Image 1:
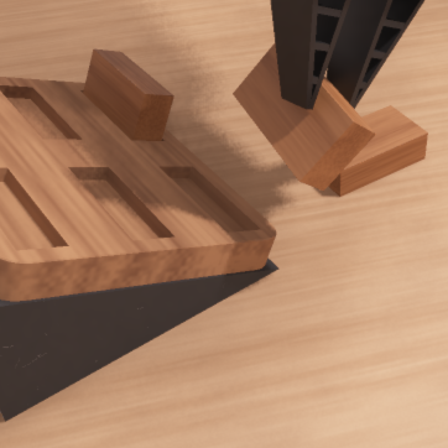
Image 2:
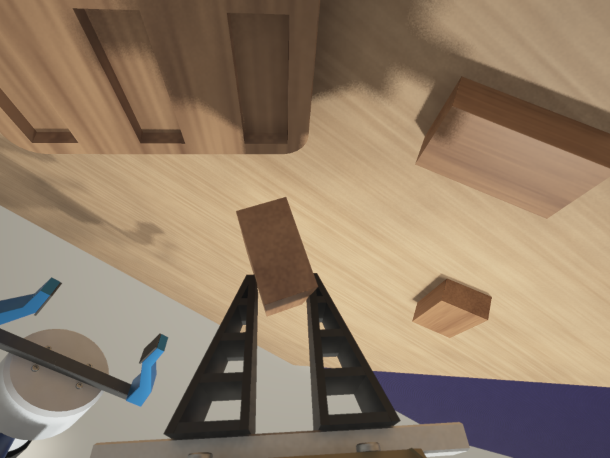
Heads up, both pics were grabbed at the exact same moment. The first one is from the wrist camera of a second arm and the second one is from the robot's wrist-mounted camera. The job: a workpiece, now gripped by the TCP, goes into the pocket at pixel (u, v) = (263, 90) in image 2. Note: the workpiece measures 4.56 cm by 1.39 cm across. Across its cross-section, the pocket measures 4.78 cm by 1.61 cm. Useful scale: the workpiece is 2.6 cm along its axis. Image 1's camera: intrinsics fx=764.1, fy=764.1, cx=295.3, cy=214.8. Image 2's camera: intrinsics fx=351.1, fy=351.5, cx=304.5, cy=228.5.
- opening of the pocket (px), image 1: (208, 197)
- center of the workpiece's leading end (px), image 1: (276, 141)
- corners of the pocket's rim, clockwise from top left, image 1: (158, 166), (192, 166), (261, 229), (227, 232)
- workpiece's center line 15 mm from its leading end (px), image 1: (305, 108)
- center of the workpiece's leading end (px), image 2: (262, 229)
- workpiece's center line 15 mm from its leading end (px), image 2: (277, 272)
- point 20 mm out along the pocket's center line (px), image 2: (262, 138)
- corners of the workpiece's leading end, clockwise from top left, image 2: (235, 210), (286, 196), (281, 241), (246, 252)
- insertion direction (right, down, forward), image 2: [-0.05, -0.87, 0.49]
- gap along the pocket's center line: 36 mm
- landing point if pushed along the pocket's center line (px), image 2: (264, 145)
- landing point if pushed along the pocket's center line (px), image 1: (244, 232)
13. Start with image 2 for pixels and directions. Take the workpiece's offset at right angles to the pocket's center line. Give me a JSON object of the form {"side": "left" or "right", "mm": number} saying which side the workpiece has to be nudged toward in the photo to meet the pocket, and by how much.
{"side": "left", "mm": 1}
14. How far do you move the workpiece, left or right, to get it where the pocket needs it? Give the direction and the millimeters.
1 mm left
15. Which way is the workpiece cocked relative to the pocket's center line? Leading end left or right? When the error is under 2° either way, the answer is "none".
left
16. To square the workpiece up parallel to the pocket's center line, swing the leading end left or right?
right
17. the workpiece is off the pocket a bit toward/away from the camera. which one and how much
away, 25 mm
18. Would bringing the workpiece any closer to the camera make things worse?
No
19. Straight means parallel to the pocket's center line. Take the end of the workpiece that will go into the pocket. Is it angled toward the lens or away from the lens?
Toward the lens
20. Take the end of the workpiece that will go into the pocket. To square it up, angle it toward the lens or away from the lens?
Away from the lens
